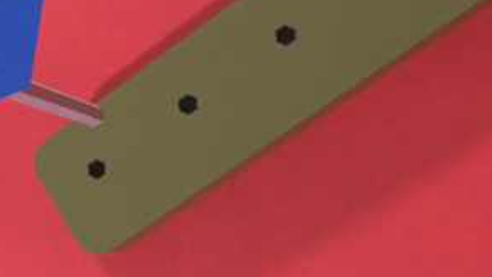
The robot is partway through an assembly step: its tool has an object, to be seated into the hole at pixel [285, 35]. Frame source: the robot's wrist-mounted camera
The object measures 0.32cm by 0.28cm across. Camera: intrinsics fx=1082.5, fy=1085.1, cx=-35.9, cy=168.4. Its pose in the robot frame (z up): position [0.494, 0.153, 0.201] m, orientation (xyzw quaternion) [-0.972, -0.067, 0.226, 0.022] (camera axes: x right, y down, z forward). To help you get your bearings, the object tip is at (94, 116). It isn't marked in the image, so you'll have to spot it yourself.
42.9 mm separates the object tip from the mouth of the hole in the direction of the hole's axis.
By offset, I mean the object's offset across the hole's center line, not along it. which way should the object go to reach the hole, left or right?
right
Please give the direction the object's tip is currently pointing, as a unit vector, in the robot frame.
[0.00, 0.00, -1.00]
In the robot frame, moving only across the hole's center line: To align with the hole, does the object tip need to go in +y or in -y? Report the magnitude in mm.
+y, 21.1 mm
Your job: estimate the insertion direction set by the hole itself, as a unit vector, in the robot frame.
[0.00, 0.00, -1.00]
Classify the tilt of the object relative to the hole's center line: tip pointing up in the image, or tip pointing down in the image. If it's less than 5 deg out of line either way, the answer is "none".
none
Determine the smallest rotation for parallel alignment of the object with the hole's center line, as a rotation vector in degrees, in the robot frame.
[0, 0, 0]
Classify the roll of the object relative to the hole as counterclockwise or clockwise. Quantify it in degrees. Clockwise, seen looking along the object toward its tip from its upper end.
clockwise, 4 deg
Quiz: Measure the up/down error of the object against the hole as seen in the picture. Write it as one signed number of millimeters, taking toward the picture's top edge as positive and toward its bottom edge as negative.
-18.1 mm
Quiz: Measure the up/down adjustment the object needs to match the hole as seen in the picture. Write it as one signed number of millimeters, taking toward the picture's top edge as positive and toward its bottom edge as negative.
+18.1 mm
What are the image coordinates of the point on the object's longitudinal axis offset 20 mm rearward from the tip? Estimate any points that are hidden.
(44, 97)
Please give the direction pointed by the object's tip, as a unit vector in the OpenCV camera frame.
[0.44, 0.07, 0.90]
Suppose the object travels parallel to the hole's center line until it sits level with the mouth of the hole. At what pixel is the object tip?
(172, 143)
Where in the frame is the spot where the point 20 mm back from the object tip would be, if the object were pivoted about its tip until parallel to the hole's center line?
(44, 97)
